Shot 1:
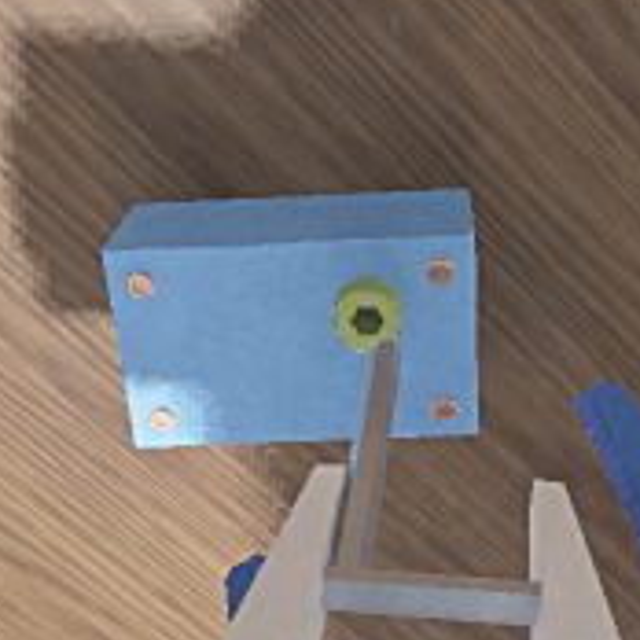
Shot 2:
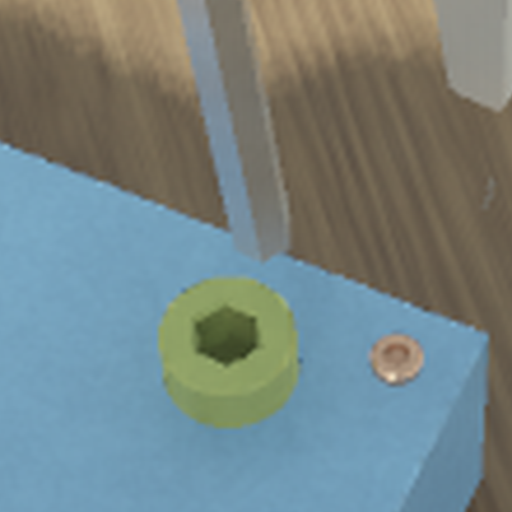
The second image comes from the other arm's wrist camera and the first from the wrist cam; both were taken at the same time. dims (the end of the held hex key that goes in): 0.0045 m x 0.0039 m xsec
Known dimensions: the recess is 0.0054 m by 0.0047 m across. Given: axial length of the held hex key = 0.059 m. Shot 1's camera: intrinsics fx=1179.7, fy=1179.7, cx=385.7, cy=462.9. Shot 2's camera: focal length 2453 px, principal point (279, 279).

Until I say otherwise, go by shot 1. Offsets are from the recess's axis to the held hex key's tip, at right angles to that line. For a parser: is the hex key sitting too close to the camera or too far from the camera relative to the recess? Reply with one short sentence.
It is too close to the camera.
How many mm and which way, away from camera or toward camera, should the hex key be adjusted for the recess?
1.5 mm away from the camera.
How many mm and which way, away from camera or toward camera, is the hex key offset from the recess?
1.5 mm toward the camera.
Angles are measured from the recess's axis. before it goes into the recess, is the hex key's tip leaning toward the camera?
yes
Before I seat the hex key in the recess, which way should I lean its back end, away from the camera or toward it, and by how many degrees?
Toward the camera, by 2 degrees.
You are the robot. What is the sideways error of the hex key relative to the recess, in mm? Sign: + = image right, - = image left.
+3.2 mm
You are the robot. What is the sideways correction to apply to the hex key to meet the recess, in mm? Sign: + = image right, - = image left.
-3.2 mm
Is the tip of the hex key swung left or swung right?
It's swung right.
